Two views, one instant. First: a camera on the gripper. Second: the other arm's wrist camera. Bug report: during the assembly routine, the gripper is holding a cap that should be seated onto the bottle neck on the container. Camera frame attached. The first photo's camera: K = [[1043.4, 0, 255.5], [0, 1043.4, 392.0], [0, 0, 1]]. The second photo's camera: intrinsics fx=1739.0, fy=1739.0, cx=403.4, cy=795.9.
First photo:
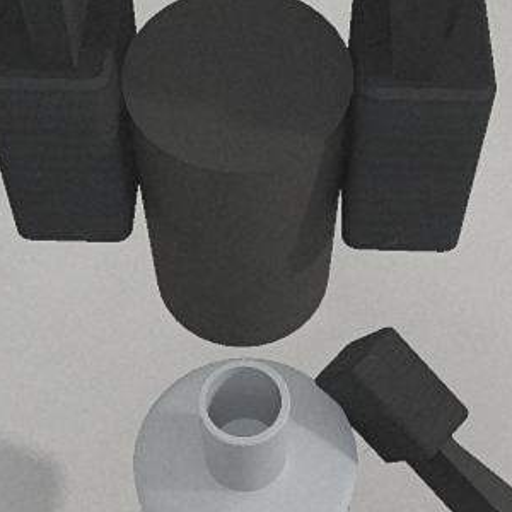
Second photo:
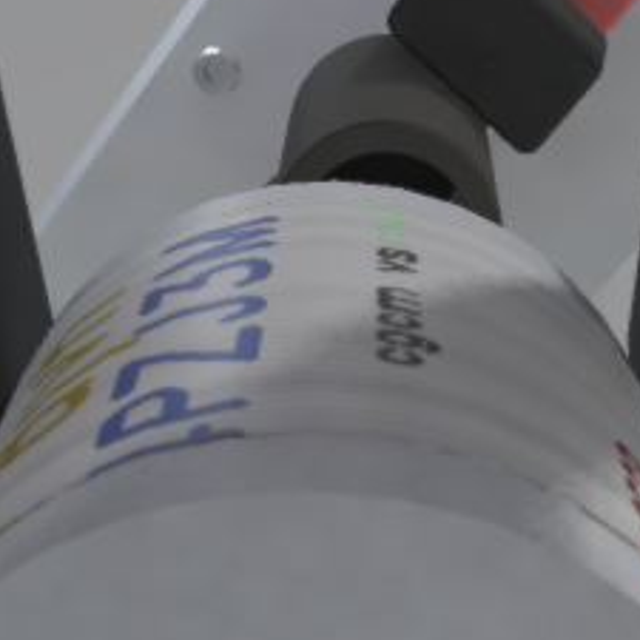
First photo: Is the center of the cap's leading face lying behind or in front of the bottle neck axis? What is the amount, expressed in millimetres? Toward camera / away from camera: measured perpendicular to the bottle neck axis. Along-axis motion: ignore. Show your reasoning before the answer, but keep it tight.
The first photo: leading end at x=242, y=271, bottle neck at x=243, y=401
The second photo: leading end at x=385, y=244, bottle neck at x=343, y=350
Let g be the gap along the axis, d the offset away from the first photo's camera, and s the offset to the right in the first photo
s ≈ 0.3 mm
In the first photo it looks 12.3 mm out along the axis: 0.38 g + 0.93 d = 12.3
In the second photo it looks 7.3 mm out along the axis: 0.35 g - 0.6 d + 0.72 s = 7.3
Solving: g = 25.2 mm, d = 2.9 mm
Answer: behind, 2.9 mm
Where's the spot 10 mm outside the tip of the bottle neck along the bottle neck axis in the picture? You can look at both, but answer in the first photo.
x=242, y=366
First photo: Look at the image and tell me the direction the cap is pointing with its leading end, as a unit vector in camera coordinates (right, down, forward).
[0.00, 0.39, 0.92]
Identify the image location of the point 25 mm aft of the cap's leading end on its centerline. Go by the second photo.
x=387, y=148
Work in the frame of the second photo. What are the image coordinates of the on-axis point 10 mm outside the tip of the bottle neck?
x=346, y=291
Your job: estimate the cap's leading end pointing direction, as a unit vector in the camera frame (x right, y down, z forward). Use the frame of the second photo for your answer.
[0.00, 0.57, -0.82]
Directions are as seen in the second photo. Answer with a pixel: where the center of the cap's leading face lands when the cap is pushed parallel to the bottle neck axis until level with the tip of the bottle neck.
x=386, y=382
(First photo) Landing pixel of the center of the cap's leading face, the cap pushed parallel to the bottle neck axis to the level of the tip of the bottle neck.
x=245, y=377
